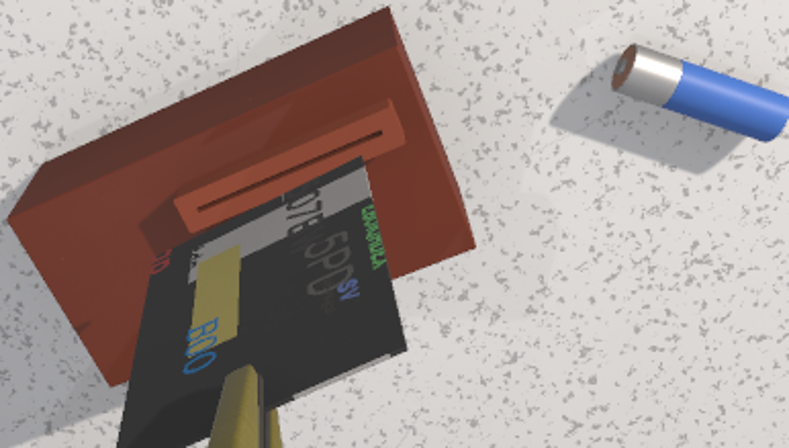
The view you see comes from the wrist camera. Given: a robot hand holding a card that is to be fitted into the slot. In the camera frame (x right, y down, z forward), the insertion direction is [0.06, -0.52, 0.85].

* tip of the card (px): (255, 209)
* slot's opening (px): (287, 172)
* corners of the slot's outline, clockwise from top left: (198, 207), (378, 130), (380, 136), (200, 212)
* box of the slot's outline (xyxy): [198, 130, 380, 212]
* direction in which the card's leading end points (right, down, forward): [0.01, -0.53, 0.85]
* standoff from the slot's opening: 44.6 mm
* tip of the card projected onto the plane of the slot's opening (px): (264, 144)
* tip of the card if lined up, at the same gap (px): (281, 240)

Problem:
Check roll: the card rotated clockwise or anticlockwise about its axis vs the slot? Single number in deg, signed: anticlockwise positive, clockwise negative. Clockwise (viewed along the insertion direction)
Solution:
3

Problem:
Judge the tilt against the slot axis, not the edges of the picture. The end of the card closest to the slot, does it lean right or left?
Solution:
It leans left.

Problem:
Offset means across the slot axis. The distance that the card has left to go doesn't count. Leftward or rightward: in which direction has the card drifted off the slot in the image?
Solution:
Leftward

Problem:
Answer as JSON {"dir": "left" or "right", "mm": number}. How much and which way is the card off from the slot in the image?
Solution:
{"dir": "left", "mm": 6.7}

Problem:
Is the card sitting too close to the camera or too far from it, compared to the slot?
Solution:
Too close

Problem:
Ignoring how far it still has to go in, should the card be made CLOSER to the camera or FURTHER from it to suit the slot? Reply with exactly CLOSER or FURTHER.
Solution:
FURTHER
